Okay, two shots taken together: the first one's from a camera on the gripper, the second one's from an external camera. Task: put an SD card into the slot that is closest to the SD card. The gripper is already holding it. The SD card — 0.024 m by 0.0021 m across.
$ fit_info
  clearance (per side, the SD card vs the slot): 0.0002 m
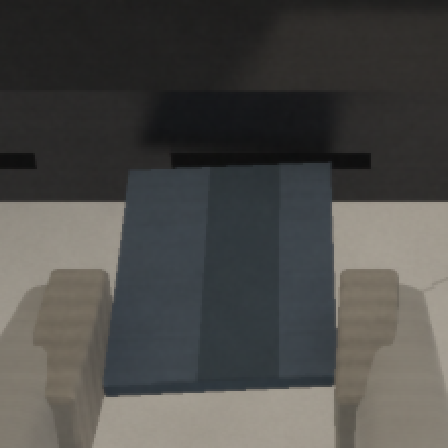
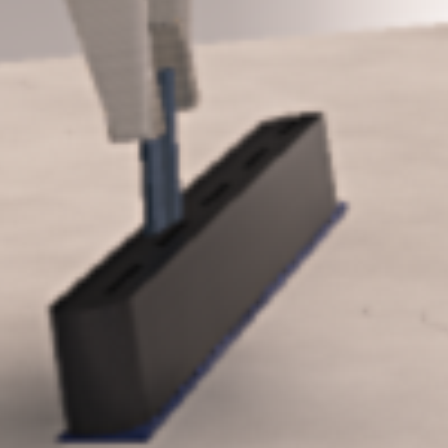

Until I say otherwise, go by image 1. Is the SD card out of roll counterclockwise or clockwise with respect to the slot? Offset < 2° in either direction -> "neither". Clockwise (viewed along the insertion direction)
neither
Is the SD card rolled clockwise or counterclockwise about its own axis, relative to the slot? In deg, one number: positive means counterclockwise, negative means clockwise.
0
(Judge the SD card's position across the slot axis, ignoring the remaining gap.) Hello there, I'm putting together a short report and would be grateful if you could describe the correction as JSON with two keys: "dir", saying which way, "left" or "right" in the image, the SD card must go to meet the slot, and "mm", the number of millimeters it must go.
{"dir": "right", "mm": 4.6}
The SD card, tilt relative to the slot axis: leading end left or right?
left
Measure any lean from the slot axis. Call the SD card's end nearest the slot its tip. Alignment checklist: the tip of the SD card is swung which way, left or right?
left
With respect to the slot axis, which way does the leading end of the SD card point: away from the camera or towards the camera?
towards
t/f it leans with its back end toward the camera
false
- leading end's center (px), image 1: (230, 171)
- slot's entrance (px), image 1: (270, 160)
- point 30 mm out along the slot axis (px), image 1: (249, 339)
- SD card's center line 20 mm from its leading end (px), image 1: (225, 297)
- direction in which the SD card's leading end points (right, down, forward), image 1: [-0.06, -0.60, 0.80]
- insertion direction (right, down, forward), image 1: [0.00, -0.54, 0.84]
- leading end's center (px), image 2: (163, 226)
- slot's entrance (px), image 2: (172, 233)
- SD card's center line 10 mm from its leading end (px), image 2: (161, 178)
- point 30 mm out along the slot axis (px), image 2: (151, 93)
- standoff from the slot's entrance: 2.6 mm
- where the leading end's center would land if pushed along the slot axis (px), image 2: (165, 238)
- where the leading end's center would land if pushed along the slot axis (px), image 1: (233, 158)
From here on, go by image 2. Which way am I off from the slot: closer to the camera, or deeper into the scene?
Closer to the camera.
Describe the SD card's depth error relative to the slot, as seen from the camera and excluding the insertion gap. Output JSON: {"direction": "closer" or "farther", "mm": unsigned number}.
{"direction": "closer", "mm": 4.3}
